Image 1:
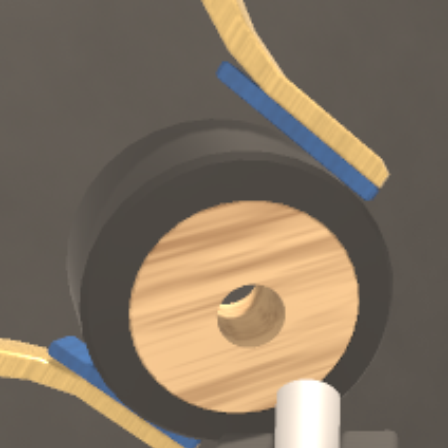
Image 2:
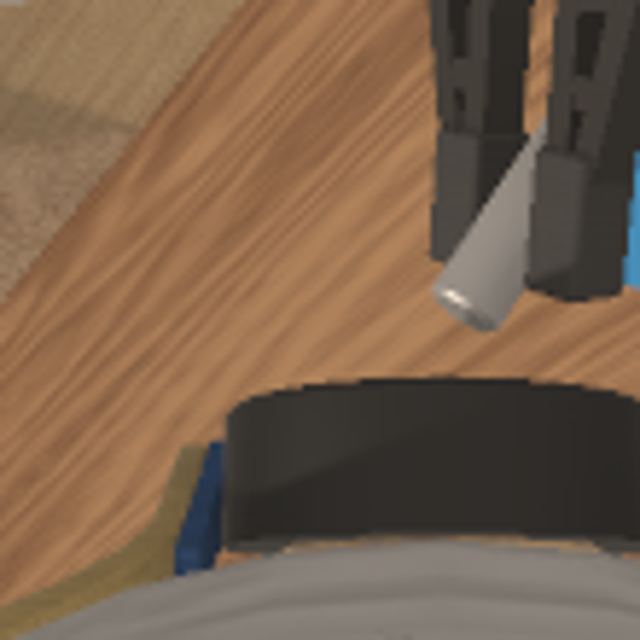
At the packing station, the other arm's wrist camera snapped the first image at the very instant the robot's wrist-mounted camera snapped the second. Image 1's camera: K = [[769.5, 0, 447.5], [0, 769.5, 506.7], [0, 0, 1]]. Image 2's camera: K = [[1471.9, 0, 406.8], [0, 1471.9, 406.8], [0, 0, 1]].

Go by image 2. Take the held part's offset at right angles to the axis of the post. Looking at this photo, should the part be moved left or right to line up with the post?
It should be moved left.

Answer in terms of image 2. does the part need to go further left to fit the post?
yes

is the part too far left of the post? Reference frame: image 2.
no

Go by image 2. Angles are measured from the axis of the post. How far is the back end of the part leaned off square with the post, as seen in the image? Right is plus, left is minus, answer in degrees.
33°

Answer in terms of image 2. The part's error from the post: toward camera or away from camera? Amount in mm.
Toward camera, 6.9 mm.
